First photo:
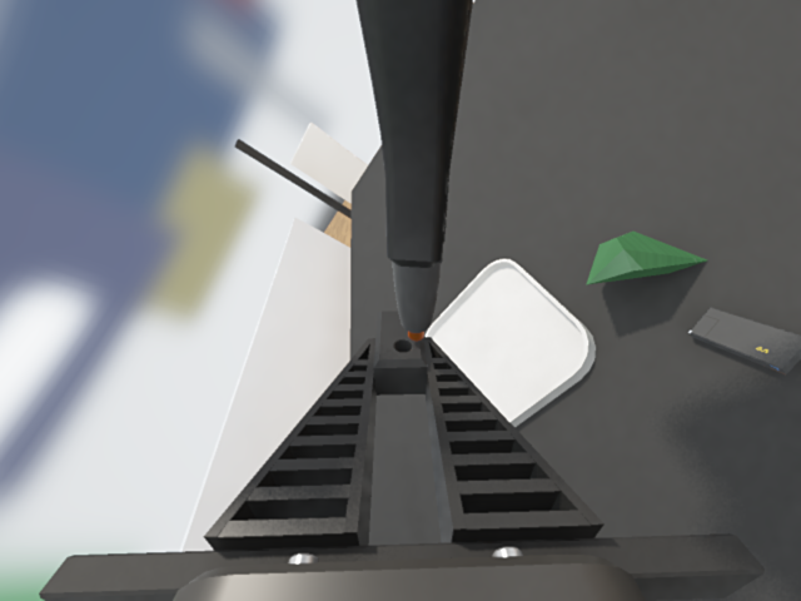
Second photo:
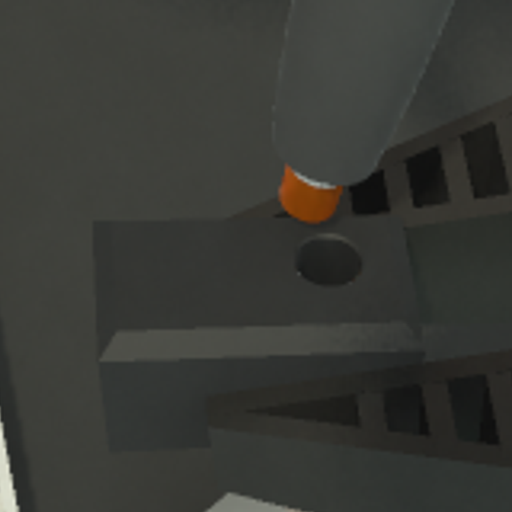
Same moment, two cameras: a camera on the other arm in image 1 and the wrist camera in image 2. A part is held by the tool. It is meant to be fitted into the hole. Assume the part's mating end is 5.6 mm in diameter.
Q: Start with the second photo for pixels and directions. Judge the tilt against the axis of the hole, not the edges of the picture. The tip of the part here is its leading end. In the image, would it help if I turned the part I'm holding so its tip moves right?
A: Yes
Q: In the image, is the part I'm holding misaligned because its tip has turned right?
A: No
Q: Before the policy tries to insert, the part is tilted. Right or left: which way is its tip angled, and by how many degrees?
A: Left, 11 degrees
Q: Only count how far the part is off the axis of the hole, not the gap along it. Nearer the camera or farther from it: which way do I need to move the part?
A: Nearer the camera.
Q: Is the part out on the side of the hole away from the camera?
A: Yes
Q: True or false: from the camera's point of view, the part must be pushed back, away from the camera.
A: False
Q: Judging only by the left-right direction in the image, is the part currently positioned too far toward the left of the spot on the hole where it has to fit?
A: Yes
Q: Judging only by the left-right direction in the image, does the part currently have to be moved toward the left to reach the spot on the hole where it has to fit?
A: No
